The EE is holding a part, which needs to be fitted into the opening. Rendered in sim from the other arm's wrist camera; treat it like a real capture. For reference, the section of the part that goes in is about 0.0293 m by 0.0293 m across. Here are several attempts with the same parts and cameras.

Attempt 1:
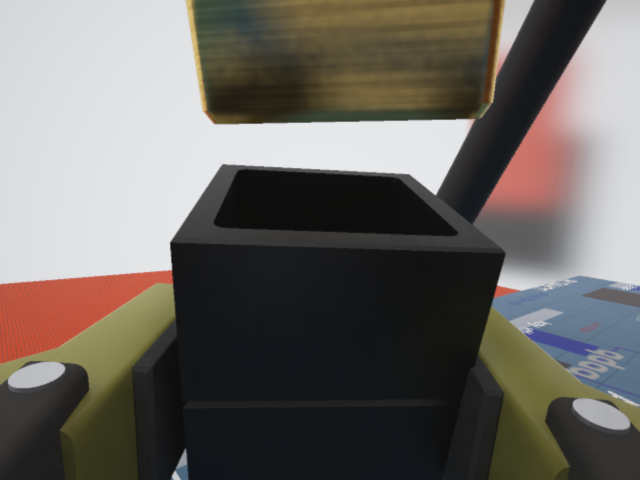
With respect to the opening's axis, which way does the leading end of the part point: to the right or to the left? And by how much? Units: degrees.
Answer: right, 6°
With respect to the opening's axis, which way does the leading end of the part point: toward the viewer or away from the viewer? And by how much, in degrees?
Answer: away, 1°

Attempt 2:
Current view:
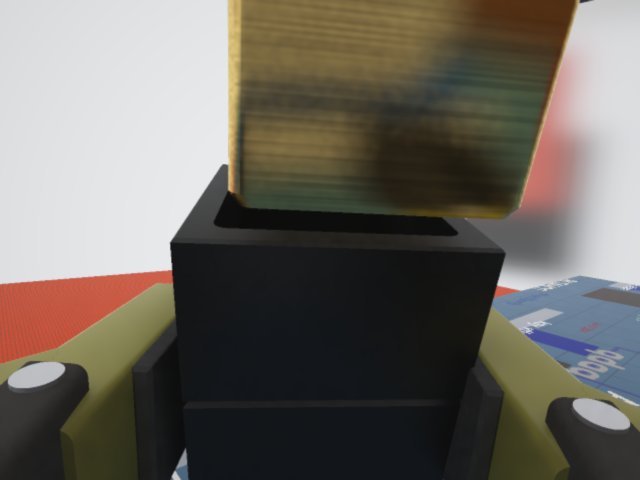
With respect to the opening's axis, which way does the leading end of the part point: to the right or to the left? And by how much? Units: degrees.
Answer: left, 1°
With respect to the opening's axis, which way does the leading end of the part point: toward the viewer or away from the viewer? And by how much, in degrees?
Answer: 0°

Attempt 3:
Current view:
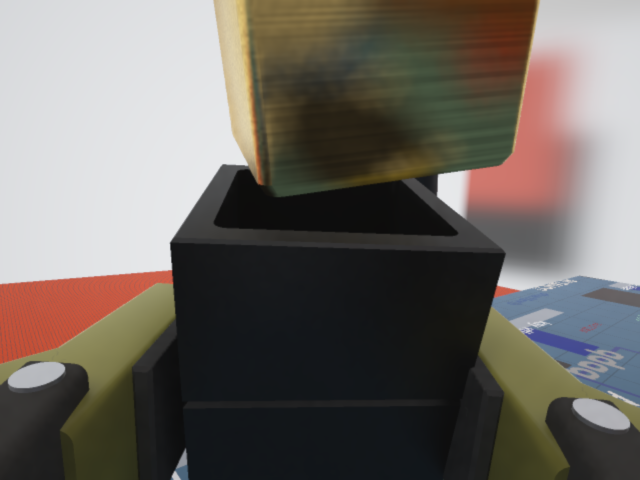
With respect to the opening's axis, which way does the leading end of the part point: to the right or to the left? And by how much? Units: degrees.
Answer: right, 6°
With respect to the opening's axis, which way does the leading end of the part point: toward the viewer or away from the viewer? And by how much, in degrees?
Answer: away, 4°

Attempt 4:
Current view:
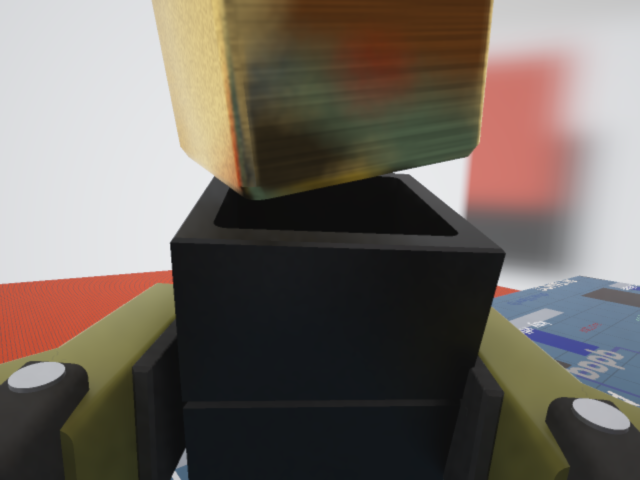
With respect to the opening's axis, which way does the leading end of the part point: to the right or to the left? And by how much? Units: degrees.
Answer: right, 7°
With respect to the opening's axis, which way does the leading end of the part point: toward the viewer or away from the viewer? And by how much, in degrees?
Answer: away, 1°

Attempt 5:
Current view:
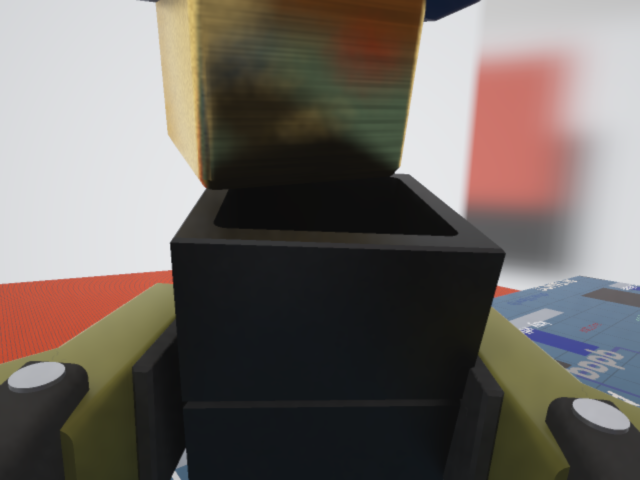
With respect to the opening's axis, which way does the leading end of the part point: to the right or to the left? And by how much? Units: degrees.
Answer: 0°
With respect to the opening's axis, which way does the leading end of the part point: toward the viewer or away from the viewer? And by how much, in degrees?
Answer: away, 3°
